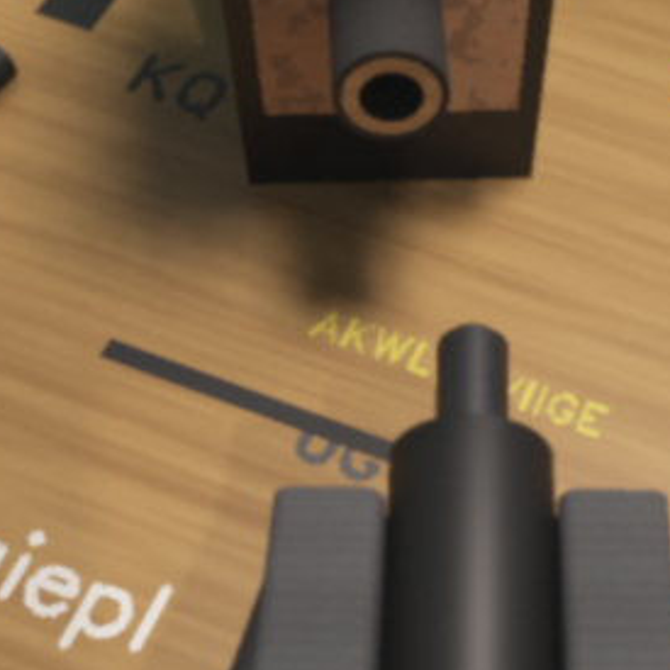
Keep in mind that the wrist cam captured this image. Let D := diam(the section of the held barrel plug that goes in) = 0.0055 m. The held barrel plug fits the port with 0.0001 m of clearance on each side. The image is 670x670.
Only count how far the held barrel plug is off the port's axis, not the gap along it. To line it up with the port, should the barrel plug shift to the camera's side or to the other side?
the other side
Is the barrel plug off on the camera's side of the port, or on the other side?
the camera's side
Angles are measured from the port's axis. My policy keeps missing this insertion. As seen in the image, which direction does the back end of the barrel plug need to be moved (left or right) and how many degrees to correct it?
Right, 5 degrees
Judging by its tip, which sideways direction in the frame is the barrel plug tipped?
Right
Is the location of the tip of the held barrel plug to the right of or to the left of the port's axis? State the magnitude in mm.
Right, 5.1 mm
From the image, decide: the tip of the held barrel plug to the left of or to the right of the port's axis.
Right
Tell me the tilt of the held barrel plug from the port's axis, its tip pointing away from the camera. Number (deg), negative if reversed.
+2
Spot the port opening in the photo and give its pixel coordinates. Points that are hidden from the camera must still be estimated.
(391, 97)
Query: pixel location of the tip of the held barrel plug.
(472, 338)
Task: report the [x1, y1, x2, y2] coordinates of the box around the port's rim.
[357, 71, 424, 121]
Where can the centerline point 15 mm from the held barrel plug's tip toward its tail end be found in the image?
(470, 508)
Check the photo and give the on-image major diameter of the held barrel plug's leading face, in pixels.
50 px
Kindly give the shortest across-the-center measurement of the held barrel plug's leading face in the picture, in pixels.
31 px
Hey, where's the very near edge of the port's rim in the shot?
(388, 71)
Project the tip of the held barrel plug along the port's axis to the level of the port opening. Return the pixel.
(449, 81)
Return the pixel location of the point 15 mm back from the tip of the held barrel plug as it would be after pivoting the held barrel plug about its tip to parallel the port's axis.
(488, 511)
